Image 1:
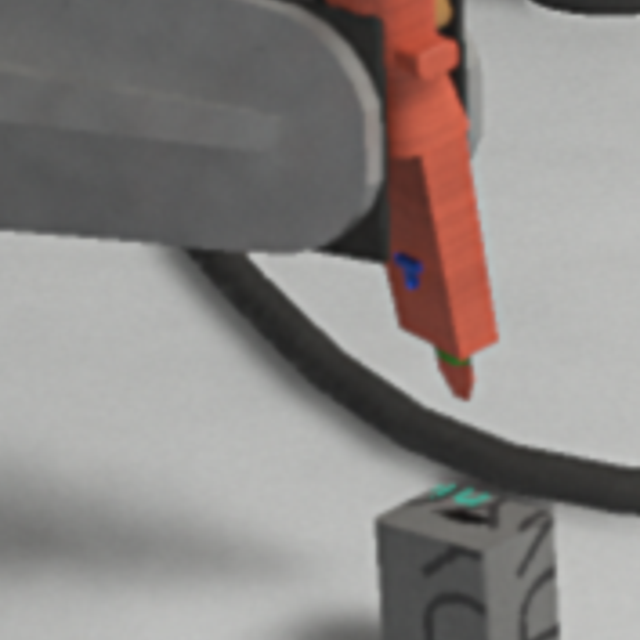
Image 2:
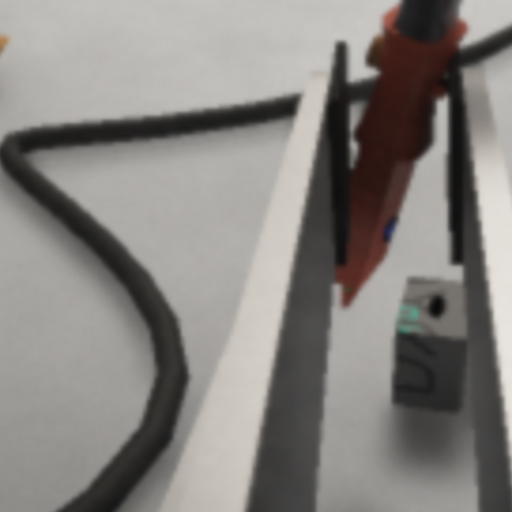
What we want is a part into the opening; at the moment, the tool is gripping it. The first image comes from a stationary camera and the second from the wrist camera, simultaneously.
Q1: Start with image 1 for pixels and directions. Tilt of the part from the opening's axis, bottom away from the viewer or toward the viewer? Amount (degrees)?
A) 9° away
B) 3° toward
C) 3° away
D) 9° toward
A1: A

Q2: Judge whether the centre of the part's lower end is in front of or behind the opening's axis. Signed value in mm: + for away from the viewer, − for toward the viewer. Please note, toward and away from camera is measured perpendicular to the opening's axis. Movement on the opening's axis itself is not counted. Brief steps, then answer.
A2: Image 1: bottom at (461, 395), opening at (464, 516)
Image 2: bottom at (346, 303), opening at (437, 306)
Let g be the gap along the axis, d the offset away from image 1's camera, and s the offset to the right in image 1
s ≈ 0.4 mm
In image 1 it looks 10.3 mm out along the axis: 0.92 g + 0.39 d = 10.3
In image 2 it looks -11.1 mm across the axis (right is positive): -0.81 d - 0.59 s = -11.1
Solving: g = 5.5 mm, d = 13.4 mm
Answer: 13.4

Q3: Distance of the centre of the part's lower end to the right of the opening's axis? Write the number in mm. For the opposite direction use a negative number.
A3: 0.4

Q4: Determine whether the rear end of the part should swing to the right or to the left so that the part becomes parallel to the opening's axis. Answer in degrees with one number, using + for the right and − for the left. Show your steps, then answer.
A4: Bottom at (461, 395)
30 mm back along its center line: (398, 79)
If it were straight, that would be at (440, 55)
The difference has a component of 43.9 px to the left
At about 12.33 px/mm, that's 43.9 / 12.33 = 3.6 mm
Its rear end leans asin(3.6 / 30) = 7° that way, so its bottom points to the right
Answer: 7
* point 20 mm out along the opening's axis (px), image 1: (450, 290)
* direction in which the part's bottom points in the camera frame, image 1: [0.07, 0.78, 0.62]
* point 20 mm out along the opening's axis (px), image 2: (446, 182)
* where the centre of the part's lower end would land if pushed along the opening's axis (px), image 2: (345, 335)
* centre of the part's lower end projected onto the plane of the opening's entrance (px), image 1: (464, 455)

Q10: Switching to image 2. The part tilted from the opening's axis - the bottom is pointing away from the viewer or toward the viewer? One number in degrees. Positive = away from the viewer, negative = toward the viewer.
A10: 1
